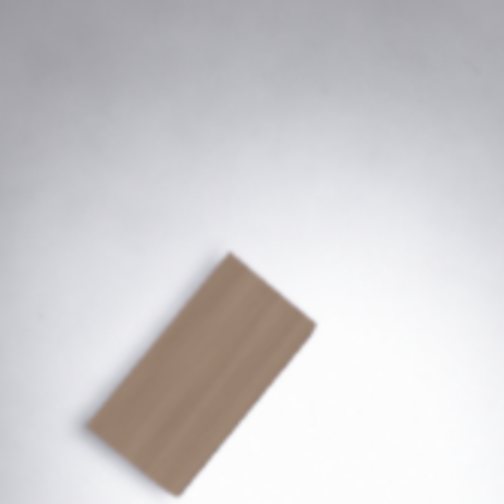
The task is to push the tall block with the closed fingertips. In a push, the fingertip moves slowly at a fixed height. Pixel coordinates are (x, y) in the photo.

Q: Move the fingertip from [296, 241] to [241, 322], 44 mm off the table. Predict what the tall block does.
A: It slides along with almost no turn.
